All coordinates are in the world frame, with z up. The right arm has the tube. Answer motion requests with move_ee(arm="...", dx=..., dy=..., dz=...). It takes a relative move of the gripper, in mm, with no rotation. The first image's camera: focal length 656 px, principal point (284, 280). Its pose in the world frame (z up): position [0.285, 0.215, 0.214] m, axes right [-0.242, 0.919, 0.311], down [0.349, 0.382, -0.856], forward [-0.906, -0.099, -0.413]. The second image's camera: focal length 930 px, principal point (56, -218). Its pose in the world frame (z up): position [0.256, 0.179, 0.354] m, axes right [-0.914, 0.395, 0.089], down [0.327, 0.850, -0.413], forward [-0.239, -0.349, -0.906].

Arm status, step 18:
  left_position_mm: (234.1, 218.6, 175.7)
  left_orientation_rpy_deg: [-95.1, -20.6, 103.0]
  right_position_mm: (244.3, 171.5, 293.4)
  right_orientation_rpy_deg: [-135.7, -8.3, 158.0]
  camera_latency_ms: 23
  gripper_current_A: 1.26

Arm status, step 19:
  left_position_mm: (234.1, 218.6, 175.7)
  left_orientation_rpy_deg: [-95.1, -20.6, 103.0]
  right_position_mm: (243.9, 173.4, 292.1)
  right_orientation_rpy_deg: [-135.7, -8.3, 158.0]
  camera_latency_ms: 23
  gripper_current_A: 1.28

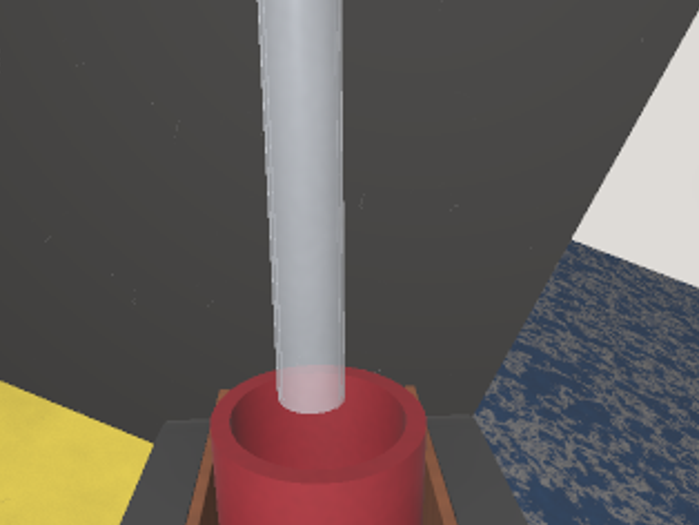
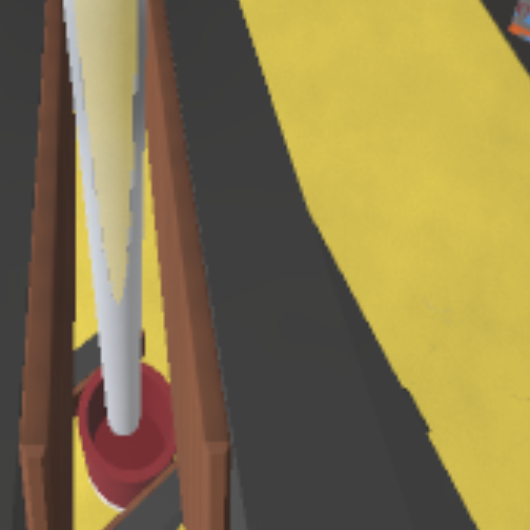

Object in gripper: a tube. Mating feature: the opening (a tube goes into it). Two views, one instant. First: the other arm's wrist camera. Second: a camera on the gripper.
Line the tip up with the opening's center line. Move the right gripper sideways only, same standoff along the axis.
move_ee(arm="right", dx=-0.8, dy=0.2, dz=0.1)
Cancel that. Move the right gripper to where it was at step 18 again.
move_ee(arm="right", dx=0.4, dy=-1.9, dz=1.3)
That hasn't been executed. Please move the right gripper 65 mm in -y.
move_ee(arm="right", dx=0.0, dy=-65.0, dz=0.0)
